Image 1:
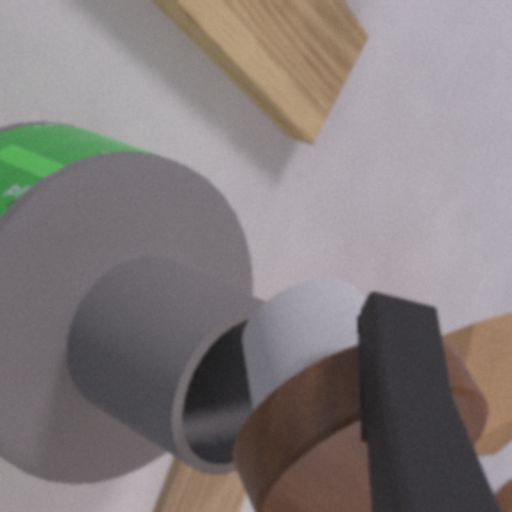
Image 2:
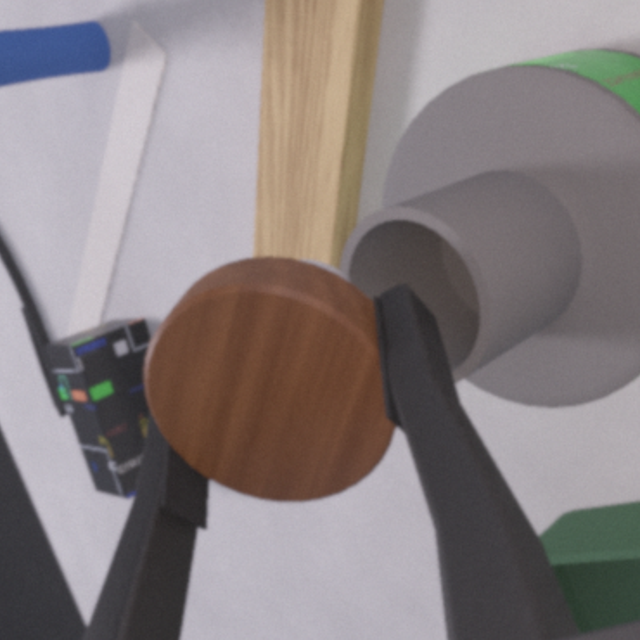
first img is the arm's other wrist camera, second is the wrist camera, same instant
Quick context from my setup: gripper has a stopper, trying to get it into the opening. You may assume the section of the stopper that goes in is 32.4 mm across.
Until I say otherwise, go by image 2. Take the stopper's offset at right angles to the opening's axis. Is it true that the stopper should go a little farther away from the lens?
No
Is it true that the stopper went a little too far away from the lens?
Yes
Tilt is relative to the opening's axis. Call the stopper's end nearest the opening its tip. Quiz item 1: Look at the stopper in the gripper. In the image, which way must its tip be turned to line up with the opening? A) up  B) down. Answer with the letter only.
B
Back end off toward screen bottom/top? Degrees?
Toward screen bottom, 20°
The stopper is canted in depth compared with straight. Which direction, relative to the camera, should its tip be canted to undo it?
Toward the camera
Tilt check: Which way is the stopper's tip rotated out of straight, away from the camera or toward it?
The tip is rotated 25° away from the camera.
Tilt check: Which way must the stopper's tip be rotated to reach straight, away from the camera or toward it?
The tip must be rotated 25° toward the camera.
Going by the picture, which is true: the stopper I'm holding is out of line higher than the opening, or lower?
higher
